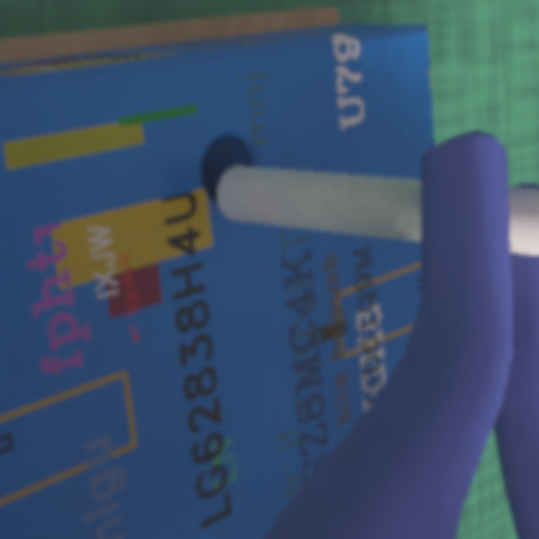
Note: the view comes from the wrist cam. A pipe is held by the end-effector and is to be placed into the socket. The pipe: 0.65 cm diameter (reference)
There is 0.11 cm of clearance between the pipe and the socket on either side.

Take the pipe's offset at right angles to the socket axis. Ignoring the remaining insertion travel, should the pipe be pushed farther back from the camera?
Yes.
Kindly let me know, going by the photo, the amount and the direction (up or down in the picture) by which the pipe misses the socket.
Down, 2.7 mm
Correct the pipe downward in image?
No
